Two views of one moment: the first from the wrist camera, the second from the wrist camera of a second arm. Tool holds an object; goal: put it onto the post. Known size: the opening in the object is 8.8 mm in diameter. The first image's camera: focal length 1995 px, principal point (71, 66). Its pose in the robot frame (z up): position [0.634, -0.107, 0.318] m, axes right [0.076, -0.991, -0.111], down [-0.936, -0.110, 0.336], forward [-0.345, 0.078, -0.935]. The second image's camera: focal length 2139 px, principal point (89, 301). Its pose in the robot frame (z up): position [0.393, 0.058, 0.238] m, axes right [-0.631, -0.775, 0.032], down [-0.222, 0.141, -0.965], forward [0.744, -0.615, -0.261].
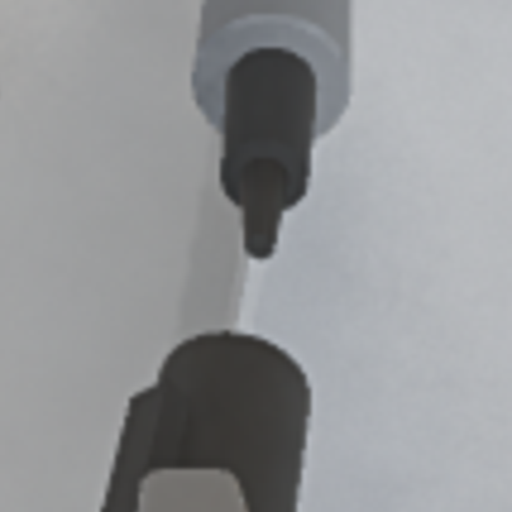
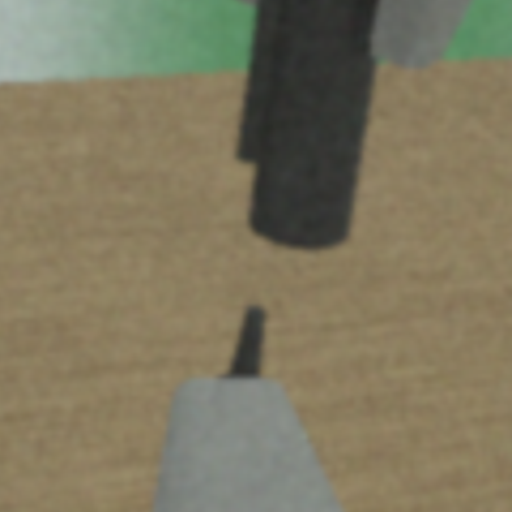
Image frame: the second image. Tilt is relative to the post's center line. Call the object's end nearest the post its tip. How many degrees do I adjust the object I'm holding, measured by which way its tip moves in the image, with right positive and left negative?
-2°

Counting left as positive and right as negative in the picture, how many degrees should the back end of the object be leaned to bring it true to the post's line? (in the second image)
-2°

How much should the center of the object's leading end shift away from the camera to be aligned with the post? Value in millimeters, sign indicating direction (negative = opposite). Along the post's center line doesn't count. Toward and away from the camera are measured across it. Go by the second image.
4.1

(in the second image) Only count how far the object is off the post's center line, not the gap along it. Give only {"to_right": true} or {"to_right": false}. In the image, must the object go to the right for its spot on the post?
{"to_right": false}

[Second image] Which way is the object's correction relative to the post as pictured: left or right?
Left

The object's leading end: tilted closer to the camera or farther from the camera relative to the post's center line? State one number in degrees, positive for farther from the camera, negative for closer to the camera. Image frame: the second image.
4
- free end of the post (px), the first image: (259, 247)
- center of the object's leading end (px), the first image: (233, 390)
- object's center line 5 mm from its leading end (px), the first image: (225, 434)
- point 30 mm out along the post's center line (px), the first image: (241, 503)
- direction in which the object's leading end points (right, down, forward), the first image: [0.19, -0.50, 0.84]
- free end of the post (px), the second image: (256, 309)
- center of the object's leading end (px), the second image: (297, 229)
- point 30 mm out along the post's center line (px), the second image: (301, 63)
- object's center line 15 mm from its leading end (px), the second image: (317, 105)
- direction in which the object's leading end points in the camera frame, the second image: [-0.10, 0.89, 0.44]
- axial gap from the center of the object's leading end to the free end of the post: 12.1 mm
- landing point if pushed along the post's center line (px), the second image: (279, 327)
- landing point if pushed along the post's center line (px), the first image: (241, 296)
